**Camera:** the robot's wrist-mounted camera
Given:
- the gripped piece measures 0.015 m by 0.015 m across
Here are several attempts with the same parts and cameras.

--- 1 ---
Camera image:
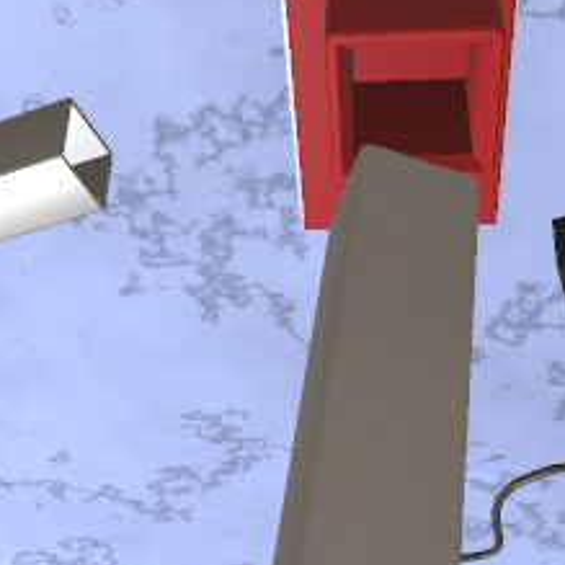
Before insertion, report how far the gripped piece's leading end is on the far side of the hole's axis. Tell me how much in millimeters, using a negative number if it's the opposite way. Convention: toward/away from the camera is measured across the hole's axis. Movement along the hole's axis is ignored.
0

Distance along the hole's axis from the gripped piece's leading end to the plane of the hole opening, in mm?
21 mm

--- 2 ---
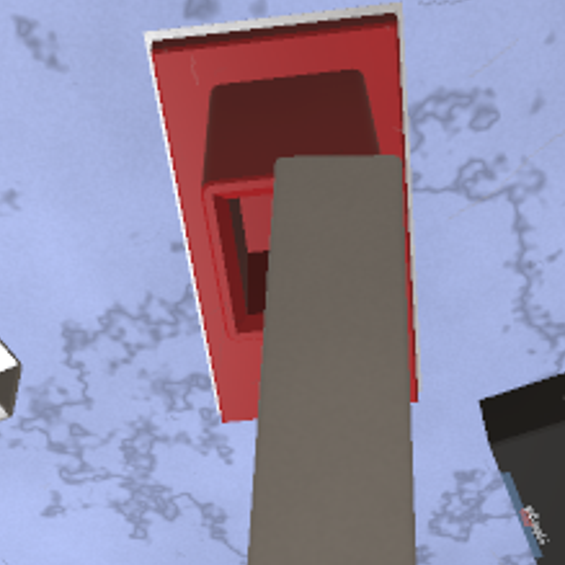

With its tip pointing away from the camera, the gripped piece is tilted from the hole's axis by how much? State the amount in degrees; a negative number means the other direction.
-13.9

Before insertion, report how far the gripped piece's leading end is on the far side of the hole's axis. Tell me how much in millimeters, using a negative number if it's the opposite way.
-8

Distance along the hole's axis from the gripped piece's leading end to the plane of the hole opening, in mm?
2 mm

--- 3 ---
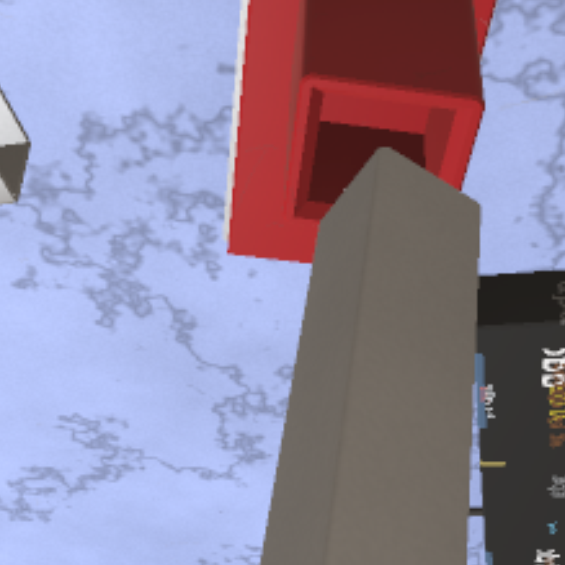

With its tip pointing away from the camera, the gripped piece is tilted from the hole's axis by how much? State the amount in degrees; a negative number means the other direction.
+1.2

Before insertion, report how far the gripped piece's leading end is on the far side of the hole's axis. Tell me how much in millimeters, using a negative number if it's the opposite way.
0

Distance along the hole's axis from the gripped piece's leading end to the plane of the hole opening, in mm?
10 mm

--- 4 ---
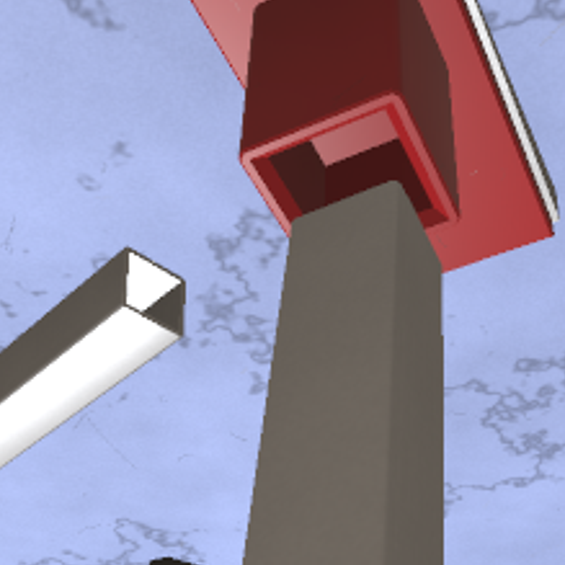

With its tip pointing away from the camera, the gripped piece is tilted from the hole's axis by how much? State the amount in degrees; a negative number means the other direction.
+4.8

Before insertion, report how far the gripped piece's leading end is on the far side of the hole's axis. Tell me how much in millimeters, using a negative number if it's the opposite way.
0

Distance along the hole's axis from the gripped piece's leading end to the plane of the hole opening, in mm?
11 mm

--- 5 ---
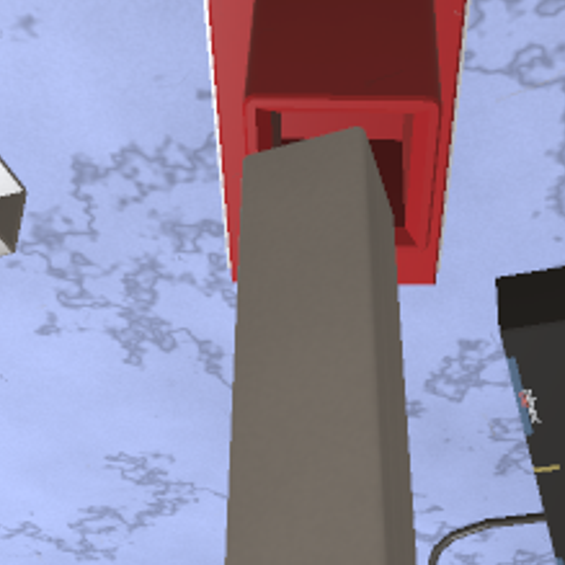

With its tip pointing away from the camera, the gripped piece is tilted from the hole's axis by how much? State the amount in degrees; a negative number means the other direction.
-2.2

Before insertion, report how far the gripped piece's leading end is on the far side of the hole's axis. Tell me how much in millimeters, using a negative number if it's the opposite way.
0

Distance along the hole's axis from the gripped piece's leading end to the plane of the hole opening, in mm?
2 mm

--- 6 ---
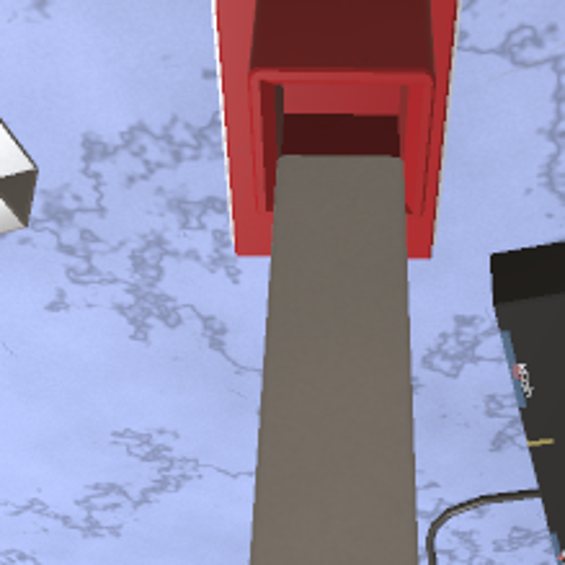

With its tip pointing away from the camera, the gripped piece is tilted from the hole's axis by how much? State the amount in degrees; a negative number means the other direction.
0.0

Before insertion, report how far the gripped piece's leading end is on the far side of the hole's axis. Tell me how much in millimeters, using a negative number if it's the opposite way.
0

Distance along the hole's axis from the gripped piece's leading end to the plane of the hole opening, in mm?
11 mm

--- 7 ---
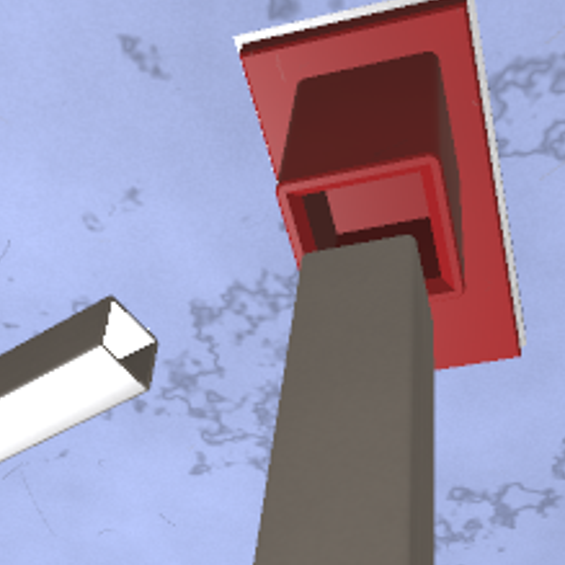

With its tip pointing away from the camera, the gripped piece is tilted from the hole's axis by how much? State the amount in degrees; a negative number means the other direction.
0.0

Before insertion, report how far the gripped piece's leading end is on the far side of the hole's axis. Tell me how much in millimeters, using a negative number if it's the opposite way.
0

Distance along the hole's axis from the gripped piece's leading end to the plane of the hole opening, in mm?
13 mm

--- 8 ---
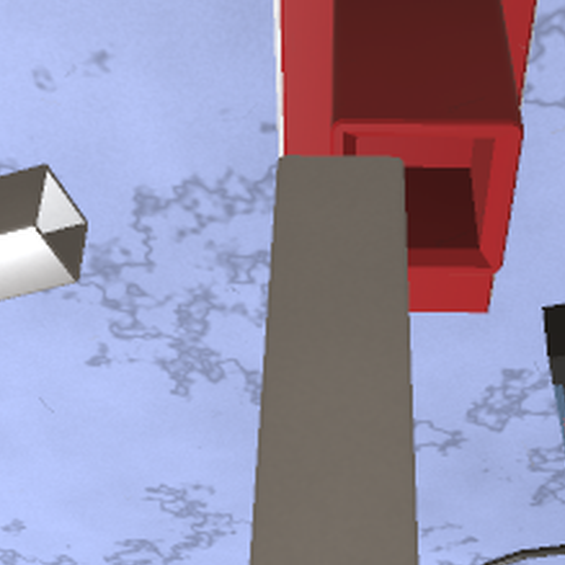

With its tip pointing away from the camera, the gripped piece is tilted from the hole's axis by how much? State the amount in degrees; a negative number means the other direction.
-2.5

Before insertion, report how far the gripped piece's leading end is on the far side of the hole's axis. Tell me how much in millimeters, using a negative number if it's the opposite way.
-2

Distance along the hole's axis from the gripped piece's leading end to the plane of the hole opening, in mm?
3 mm
